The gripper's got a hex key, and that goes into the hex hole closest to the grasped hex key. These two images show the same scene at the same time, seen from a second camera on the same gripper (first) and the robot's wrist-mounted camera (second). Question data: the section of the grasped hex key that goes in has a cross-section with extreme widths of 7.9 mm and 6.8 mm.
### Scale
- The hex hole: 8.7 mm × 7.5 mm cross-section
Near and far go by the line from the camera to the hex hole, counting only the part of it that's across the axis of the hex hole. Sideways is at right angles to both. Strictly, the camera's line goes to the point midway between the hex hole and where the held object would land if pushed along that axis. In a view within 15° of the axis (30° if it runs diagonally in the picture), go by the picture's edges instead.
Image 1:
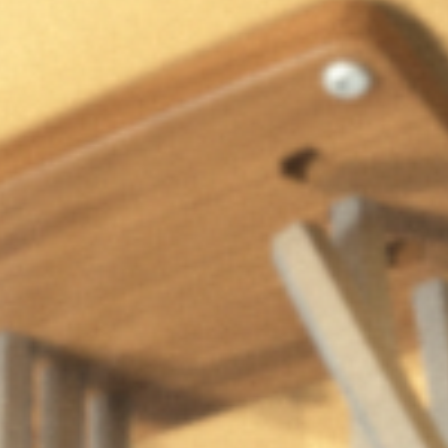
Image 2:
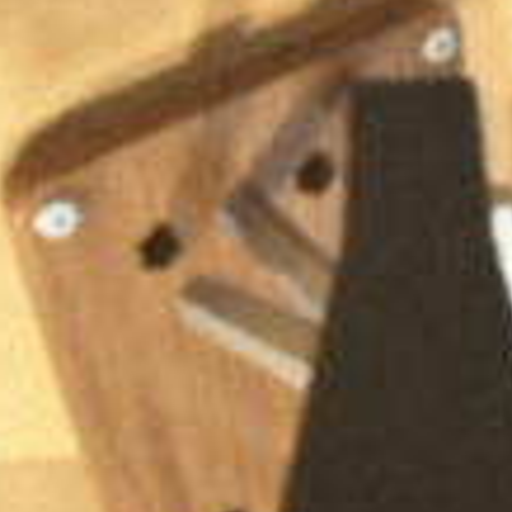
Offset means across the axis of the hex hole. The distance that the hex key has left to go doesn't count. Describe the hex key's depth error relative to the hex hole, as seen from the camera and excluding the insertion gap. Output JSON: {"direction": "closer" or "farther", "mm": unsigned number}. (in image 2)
{"direction": "farther", "mm": 2.5}
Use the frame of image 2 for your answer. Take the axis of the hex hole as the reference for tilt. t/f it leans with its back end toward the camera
true
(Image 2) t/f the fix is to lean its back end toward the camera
false
